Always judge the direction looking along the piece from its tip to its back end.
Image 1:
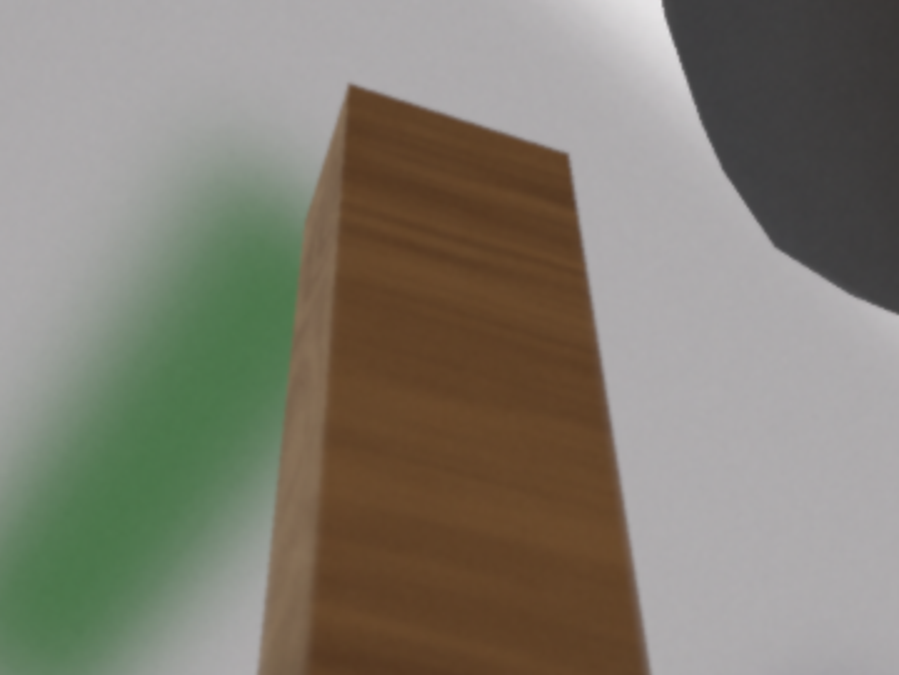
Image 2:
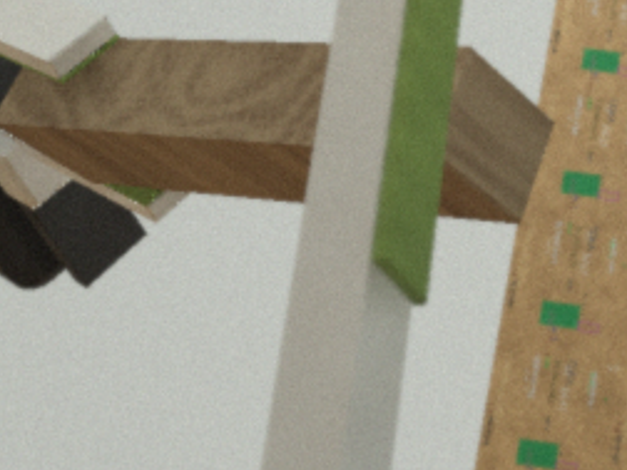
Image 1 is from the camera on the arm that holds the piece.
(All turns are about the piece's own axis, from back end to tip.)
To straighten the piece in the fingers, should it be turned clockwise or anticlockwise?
clockwise
